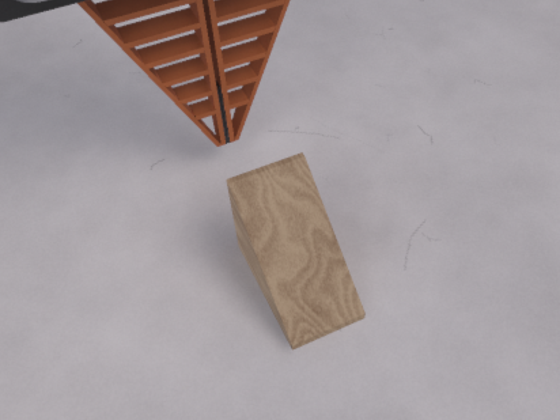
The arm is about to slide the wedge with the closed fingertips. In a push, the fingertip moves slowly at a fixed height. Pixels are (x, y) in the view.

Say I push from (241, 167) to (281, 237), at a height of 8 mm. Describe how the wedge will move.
It slides along with almost no turn.
